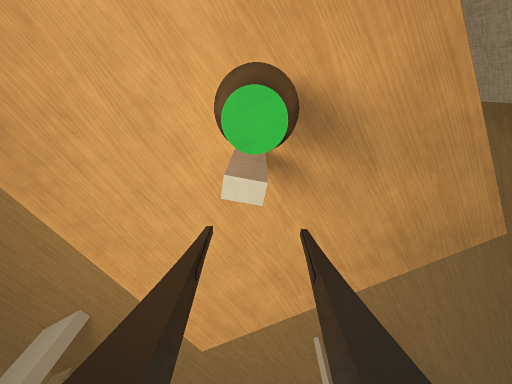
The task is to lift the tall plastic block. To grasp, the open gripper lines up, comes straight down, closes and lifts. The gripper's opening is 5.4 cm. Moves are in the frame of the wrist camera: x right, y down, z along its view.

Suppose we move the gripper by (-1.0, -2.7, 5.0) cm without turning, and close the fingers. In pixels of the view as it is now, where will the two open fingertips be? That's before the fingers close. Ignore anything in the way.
(213, 187) and (276, 189)

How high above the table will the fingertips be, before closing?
7.6 cm

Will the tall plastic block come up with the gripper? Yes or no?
Yes

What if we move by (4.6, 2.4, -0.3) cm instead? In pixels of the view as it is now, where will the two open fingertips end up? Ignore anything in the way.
(288, 269) and (377, 272)

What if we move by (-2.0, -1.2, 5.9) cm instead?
(203, 205) and (264, 206)

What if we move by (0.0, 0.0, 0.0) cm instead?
(212, 229) and (299, 231)

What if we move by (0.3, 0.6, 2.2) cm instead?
(222, 232) and (297, 234)

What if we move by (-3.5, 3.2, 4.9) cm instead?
(182, 257) and (246, 259)

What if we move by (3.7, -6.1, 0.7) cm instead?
(271, 133) and (354, 136)

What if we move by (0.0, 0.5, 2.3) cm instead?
(219, 231) and (293, 233)

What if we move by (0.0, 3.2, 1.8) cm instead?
(217, 271) and (295, 273)
